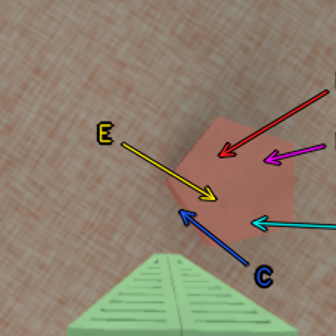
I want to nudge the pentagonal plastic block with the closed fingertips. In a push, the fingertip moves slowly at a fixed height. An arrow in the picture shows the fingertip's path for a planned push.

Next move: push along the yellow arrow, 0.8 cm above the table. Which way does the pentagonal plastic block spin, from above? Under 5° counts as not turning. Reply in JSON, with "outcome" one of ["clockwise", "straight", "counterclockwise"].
{"outcome": "counterclockwise"}
